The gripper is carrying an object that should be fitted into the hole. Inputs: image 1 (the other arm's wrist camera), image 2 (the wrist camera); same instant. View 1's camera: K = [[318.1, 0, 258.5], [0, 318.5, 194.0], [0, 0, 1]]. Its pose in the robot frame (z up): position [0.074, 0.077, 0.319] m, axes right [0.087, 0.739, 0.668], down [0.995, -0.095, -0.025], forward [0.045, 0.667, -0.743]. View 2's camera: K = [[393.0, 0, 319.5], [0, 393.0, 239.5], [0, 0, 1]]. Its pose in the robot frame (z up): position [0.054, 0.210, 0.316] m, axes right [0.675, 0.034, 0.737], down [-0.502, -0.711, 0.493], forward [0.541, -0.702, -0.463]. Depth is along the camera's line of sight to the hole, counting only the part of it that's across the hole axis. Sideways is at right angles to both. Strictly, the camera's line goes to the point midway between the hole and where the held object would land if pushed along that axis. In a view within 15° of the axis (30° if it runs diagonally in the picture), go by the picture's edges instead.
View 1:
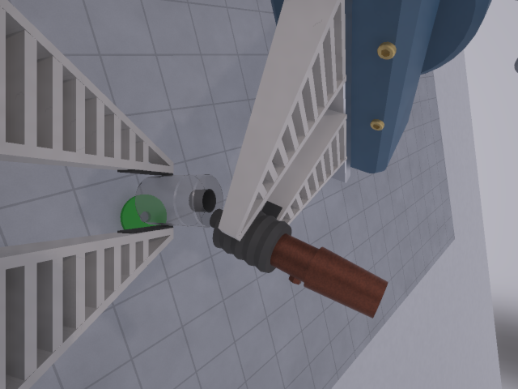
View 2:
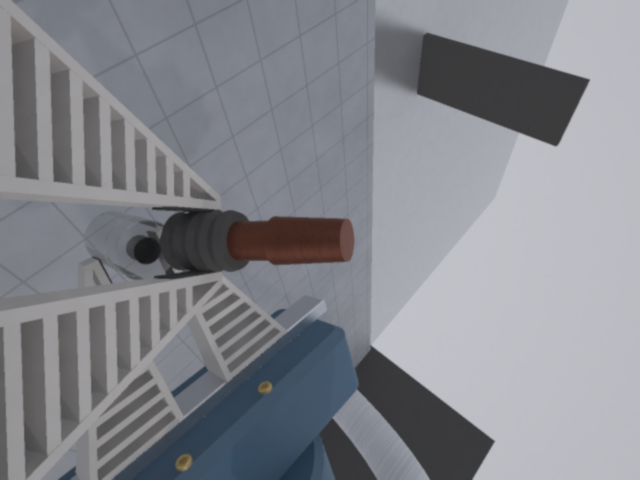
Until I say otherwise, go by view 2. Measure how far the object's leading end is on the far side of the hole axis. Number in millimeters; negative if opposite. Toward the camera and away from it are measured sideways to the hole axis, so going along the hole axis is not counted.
3
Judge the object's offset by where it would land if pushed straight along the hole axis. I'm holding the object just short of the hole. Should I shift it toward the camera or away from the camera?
I should shift it toward the camera.
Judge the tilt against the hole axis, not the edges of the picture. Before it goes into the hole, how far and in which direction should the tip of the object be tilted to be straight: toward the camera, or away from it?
15° away from the camera
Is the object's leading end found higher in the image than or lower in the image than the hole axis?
higher
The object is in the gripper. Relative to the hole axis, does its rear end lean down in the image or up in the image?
up
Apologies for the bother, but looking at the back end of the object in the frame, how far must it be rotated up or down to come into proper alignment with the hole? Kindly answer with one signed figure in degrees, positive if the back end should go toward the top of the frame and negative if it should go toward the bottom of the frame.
-15°
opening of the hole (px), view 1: (209, 200)
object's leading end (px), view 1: (215, 217)
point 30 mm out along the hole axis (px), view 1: (300, 201)
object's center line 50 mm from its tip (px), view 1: (371, 295)
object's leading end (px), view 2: (167, 241)
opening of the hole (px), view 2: (147, 250)
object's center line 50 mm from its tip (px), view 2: (338, 240)
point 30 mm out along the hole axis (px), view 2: (208, 275)
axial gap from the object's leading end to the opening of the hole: 2 mm
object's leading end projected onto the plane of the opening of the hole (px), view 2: (164, 240)
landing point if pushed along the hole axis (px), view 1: (210, 217)
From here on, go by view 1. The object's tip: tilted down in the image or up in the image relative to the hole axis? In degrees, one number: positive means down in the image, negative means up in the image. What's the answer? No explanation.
-21
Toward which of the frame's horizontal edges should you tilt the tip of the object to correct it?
Toward the bottom edge
